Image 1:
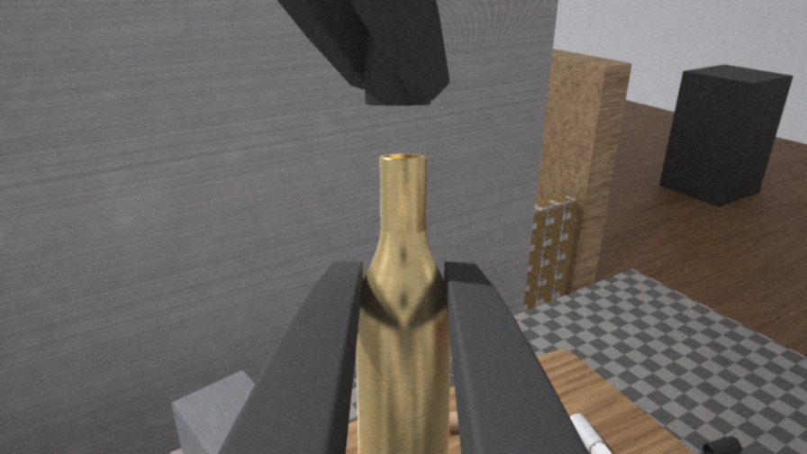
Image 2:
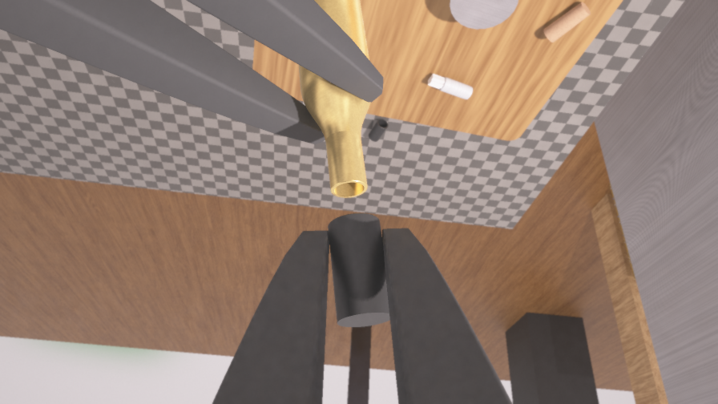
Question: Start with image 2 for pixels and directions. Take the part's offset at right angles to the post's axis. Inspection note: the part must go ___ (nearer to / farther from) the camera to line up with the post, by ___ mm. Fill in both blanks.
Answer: Farther from, 1.6 mm

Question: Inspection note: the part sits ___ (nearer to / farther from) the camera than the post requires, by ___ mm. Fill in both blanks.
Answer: Nearer to, 1.6 mm

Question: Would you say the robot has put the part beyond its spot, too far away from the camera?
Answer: No
